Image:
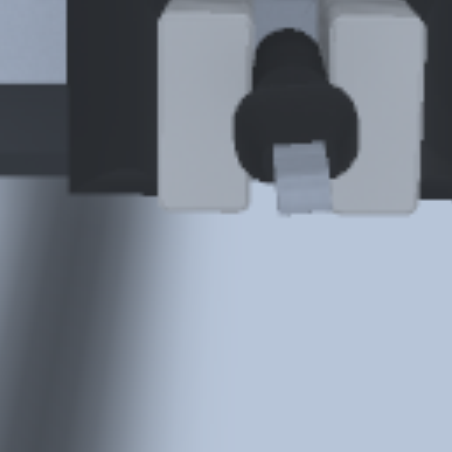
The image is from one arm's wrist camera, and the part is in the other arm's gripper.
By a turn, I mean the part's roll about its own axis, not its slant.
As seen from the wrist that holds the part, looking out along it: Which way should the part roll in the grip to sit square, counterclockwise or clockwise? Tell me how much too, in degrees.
counterclockwise, 6 deg
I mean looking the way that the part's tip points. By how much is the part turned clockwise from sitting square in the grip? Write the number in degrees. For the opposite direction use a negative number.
+6
